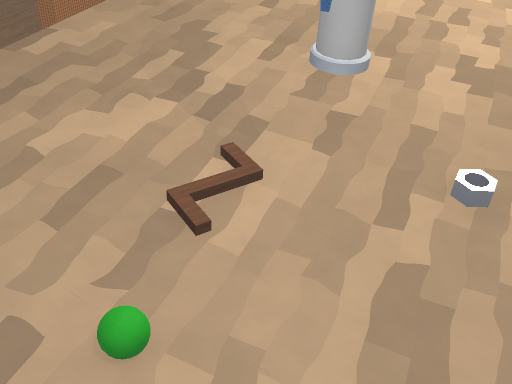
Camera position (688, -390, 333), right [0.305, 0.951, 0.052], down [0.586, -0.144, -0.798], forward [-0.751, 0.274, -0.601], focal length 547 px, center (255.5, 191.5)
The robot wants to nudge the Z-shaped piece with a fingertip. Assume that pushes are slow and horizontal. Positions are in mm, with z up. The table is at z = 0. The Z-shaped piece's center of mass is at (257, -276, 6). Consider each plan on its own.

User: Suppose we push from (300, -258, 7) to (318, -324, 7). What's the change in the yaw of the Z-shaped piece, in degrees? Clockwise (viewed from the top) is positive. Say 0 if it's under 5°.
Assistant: 19

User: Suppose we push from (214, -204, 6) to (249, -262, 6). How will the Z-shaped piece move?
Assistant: It slides along with almost no turn.

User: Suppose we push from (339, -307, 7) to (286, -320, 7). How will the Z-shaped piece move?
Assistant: It slides, and turns clockwise by about 20° (seen from above).
